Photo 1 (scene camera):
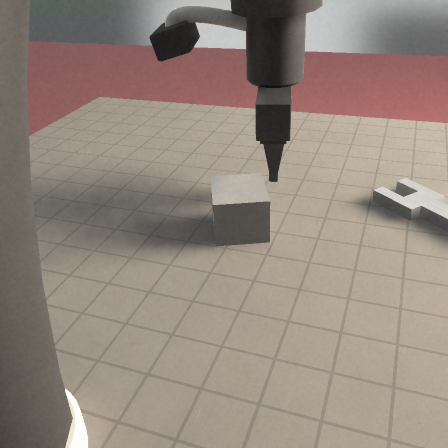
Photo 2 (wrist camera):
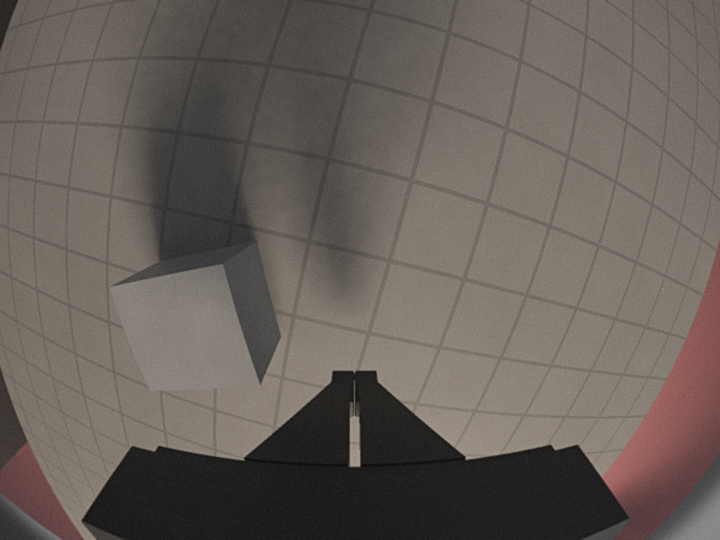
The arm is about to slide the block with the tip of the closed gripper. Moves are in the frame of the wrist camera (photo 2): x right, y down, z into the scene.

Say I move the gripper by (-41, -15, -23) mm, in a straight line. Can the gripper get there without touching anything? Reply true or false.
false
